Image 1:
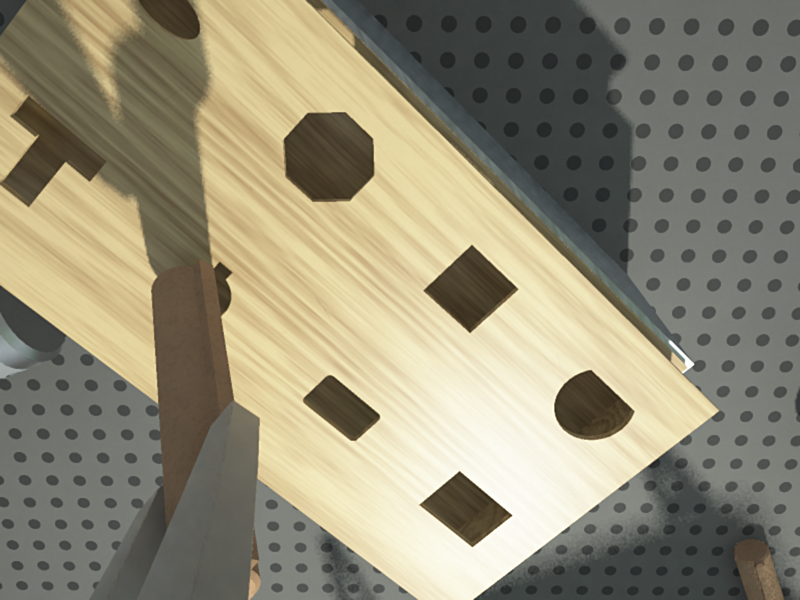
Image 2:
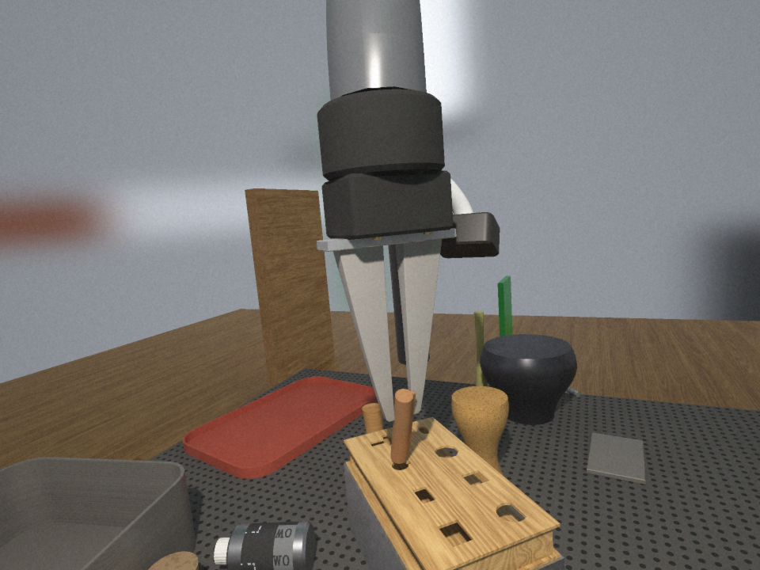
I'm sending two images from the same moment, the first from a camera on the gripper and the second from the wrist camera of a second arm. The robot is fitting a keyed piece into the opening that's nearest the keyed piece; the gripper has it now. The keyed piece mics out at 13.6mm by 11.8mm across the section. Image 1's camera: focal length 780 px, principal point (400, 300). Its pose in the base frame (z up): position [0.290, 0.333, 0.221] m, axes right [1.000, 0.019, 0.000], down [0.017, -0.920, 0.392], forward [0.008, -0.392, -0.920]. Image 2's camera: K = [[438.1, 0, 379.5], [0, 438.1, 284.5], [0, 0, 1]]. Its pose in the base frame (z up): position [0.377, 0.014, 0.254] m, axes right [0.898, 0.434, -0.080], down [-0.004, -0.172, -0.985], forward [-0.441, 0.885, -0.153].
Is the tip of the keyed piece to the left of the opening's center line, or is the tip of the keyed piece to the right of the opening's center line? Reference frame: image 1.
left
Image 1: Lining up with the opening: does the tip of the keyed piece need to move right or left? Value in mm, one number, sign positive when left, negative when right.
-2
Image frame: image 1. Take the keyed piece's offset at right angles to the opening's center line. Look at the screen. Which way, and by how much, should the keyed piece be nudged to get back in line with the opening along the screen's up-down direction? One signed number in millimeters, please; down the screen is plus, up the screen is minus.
+3 mm
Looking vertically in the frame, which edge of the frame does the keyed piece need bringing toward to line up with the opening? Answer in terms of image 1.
The bottom edge
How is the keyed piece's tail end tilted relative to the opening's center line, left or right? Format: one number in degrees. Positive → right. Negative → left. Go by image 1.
15
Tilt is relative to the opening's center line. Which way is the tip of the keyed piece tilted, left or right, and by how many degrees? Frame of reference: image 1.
Left, 15 degrees
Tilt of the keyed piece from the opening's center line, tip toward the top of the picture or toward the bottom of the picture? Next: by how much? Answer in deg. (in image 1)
up, 19°
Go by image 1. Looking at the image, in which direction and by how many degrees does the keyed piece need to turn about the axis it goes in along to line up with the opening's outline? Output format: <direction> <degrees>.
clockwise 5
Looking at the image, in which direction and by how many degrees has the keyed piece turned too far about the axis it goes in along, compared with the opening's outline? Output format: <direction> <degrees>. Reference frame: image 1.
counterclockwise 5
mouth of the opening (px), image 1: (201, 293)
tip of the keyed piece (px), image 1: (183, 287)
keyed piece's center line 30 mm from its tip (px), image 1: (196, 406)
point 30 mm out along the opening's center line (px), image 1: (157, 365)
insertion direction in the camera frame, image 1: [0.00, -0.39, 0.92]
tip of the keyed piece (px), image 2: (398, 457)
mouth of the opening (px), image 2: (400, 465)
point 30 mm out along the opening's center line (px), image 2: (397, 425)
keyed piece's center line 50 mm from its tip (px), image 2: (402, 409)
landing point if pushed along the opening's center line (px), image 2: (399, 462)
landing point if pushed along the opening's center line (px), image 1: (188, 279)
